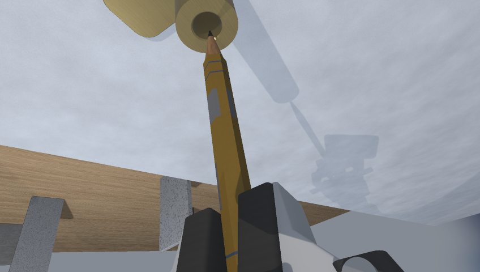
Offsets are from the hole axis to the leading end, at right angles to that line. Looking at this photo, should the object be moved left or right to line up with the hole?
It should be moved left.
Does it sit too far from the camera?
Yes.
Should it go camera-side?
Yes.
